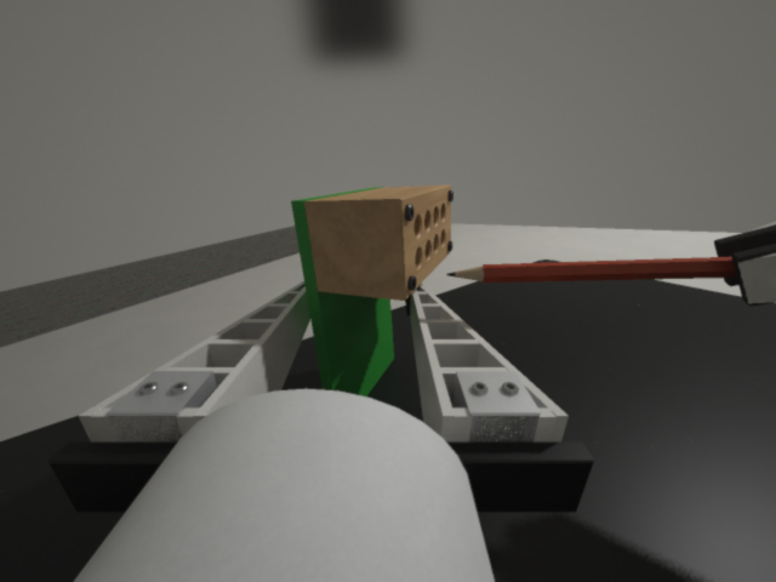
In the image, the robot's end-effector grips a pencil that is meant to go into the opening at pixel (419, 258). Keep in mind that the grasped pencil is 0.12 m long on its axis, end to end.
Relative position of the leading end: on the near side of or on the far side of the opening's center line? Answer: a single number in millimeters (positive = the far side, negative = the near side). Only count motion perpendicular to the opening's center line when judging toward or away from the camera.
2.7

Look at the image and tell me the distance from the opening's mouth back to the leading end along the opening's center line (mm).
11.5 mm

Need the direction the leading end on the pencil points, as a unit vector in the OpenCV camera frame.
[-0.98, 0.02, 0.21]

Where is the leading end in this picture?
(446, 274)

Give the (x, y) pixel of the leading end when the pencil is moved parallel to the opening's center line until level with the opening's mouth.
(420, 272)

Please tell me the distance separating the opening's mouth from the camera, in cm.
13.3 cm

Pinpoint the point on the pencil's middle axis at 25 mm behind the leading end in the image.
(510, 272)

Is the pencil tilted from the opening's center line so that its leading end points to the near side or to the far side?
near side

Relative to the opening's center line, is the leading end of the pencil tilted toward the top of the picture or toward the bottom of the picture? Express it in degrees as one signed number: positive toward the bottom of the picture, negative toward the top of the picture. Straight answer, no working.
5.4

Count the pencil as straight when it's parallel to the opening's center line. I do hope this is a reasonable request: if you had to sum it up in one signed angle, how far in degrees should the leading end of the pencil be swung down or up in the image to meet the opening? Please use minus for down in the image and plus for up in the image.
+5.4°
